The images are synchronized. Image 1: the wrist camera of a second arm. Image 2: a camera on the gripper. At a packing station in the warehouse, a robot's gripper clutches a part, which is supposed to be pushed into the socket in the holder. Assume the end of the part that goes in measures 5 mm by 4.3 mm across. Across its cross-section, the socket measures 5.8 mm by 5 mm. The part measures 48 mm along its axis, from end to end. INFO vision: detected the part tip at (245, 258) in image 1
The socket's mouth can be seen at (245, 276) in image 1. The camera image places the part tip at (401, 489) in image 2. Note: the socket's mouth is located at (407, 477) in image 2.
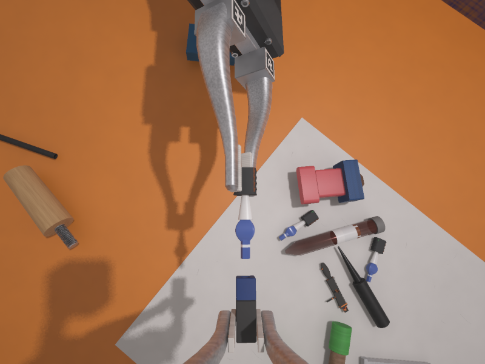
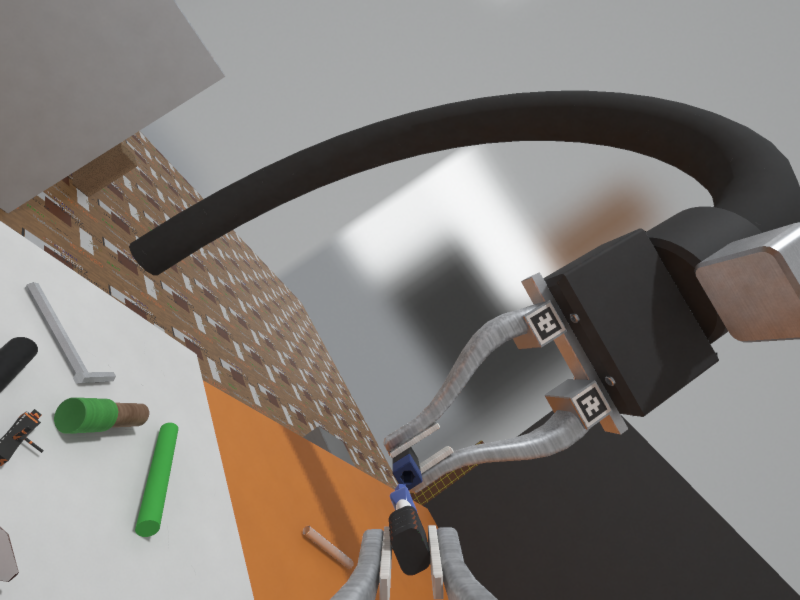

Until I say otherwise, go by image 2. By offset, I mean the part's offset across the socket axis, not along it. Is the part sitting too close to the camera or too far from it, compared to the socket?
Too far

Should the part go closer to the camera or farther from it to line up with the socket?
Closer

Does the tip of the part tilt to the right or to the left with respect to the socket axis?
left

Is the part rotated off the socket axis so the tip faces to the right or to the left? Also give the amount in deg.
2° left

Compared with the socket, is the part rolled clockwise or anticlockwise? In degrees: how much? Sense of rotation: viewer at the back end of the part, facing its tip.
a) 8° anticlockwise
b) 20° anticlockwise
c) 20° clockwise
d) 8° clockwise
d

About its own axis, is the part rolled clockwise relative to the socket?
yes

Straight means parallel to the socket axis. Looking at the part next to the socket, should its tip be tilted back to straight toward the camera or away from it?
Its tip should be tilted back toward the camera.

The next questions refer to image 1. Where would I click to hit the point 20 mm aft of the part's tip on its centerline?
(245, 220)

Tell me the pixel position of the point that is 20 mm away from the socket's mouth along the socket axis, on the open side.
(245, 236)

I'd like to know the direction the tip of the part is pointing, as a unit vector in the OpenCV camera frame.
[0.00, 0.99, -0.17]

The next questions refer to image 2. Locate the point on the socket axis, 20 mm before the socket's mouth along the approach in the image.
(409, 497)

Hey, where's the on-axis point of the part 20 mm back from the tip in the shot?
(404, 510)

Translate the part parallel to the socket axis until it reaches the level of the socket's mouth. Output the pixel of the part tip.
(400, 481)

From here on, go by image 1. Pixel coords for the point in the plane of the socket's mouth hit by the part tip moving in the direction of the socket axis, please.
(245, 275)
